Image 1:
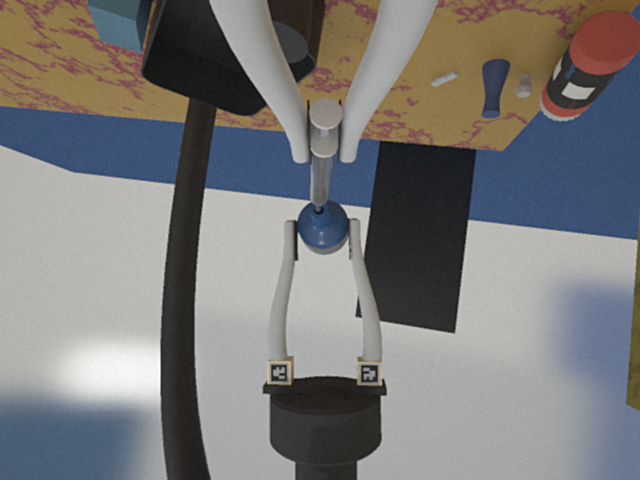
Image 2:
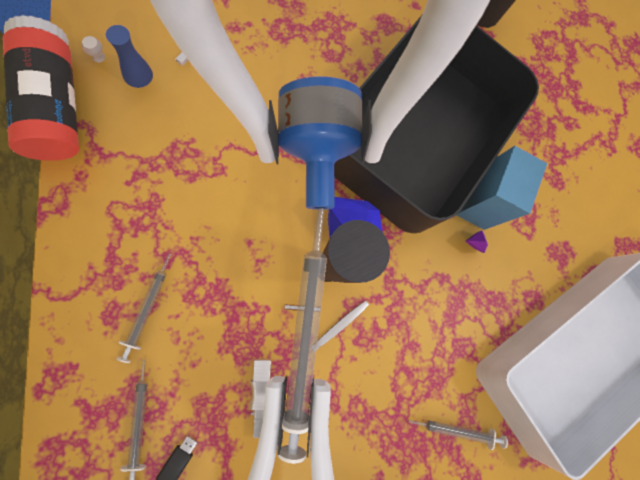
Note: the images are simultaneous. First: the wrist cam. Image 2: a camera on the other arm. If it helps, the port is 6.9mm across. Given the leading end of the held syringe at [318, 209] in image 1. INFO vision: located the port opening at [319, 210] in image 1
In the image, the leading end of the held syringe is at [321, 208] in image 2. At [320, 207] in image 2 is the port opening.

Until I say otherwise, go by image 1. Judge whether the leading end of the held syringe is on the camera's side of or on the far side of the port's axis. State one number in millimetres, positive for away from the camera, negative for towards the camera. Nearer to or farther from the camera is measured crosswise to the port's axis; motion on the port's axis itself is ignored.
0.3
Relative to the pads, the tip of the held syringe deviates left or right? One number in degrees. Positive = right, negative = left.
-3
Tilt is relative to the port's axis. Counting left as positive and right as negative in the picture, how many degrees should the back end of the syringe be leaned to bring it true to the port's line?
7°
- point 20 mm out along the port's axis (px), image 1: [316, 199]
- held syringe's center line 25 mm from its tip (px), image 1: [319, 196]
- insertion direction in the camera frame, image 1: [0.09, 0.25, 0.96]
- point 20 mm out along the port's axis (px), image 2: [320, 250]
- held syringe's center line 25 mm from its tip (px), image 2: [314, 261]
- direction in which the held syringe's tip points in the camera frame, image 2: [0.12, -0.99, 0.04]
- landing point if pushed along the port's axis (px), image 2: [321, 207]
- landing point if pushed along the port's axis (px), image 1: [318, 209]
